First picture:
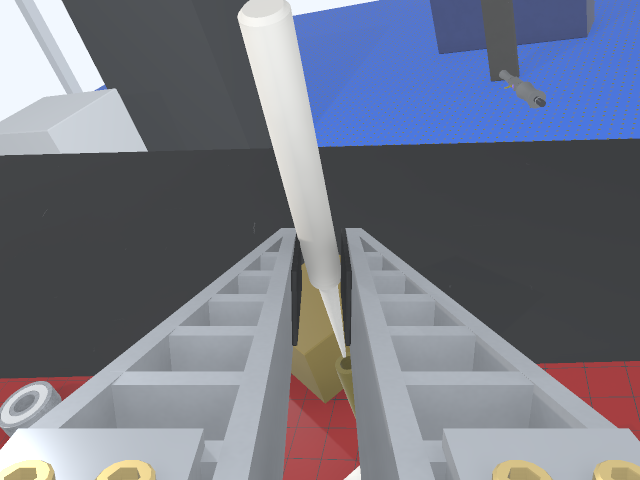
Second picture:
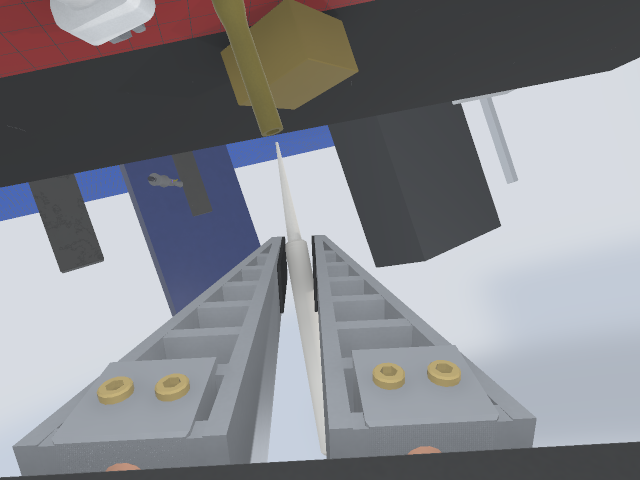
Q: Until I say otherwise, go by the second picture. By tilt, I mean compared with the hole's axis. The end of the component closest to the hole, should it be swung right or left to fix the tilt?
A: It should be swung left.
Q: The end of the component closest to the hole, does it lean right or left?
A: It leans right.
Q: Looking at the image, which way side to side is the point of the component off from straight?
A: Right
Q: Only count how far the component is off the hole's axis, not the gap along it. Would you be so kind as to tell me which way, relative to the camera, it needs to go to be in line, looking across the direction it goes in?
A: Away from the camera
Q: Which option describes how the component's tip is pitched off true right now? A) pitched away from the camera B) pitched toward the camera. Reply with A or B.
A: A
